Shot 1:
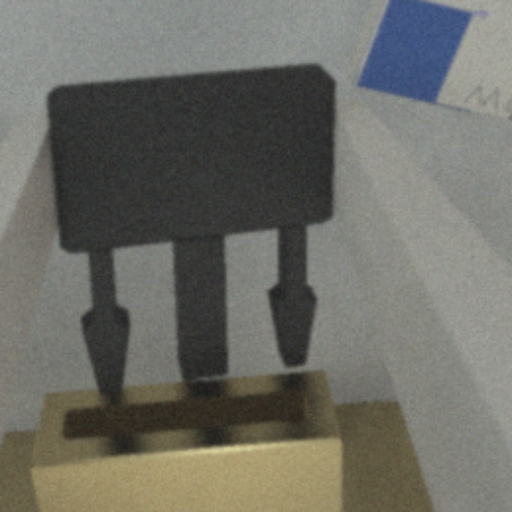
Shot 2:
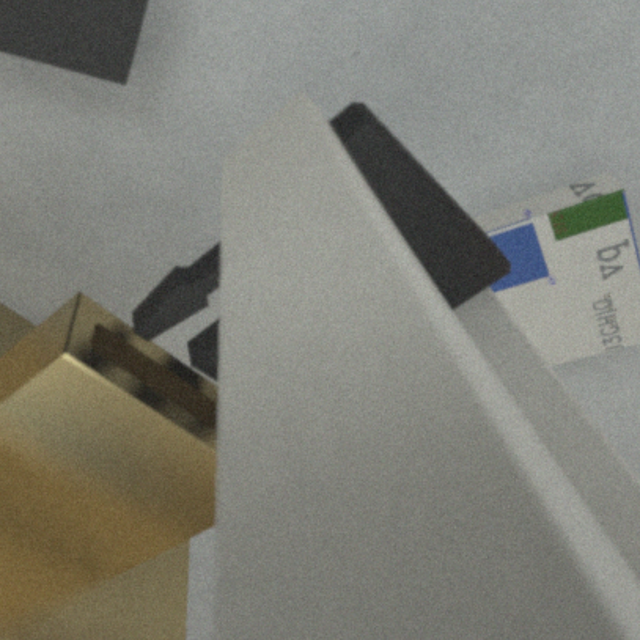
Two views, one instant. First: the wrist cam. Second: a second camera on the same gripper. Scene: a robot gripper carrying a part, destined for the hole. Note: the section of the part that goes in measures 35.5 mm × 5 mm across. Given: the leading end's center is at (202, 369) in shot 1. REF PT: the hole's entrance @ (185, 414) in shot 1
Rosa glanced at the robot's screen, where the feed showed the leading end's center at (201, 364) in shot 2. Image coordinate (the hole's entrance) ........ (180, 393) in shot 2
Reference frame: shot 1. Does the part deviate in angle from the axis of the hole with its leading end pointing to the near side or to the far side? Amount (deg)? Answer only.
Near side, 6°
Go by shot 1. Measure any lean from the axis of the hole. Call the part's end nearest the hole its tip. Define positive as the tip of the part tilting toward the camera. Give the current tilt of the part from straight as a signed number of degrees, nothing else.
6
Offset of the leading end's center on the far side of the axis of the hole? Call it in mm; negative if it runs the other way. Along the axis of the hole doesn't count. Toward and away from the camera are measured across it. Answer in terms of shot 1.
6.7
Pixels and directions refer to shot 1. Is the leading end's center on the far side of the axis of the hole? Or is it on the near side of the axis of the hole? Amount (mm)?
Far side, 6.7 mm
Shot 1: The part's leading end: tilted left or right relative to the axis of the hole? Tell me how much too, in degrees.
Left, 3°
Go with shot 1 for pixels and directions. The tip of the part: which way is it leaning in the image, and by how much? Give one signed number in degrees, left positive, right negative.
3°
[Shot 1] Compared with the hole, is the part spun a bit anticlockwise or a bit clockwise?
anticlockwise
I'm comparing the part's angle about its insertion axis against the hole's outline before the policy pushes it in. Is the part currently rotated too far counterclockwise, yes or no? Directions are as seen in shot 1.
Yes.
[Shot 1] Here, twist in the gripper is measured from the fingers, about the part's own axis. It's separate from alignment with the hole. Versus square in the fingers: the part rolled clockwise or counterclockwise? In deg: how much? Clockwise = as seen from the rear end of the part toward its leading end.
Counterclockwise, 8°
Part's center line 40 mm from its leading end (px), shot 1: (194, 131)
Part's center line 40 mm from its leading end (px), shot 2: (399, 219)
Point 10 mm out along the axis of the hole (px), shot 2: (226, 363)
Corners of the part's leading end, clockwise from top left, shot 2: (131, 309), (258, 389), (265, 413), (133, 333)
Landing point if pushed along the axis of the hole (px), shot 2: (195, 367)
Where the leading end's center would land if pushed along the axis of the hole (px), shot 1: (203, 376)
